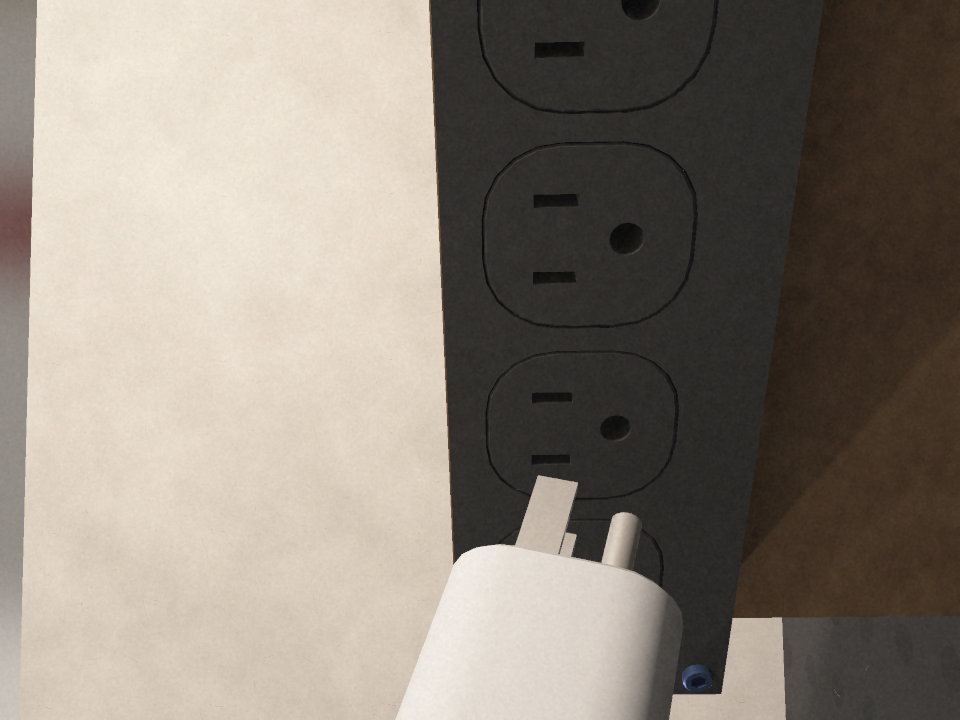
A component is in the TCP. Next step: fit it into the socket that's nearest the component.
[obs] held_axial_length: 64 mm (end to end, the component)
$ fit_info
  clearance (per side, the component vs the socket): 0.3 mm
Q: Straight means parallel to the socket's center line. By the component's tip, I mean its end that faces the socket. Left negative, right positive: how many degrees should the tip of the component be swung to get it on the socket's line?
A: -18.1°

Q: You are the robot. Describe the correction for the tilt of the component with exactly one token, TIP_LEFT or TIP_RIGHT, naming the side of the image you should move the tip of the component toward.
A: TIP_LEFT

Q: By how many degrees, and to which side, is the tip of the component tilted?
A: 18.1° to the right

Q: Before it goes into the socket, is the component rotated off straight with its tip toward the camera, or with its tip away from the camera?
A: It's rotated with its tip toward the camera.

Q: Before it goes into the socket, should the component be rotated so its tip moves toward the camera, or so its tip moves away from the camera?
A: It should be rotated so its tip moves away from the camera.

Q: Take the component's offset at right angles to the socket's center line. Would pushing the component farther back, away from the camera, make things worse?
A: Yes

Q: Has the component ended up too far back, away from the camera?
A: Yes

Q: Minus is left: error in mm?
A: -0.7 mm

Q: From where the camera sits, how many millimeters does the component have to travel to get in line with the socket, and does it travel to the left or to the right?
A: 0.7 mm, to the right
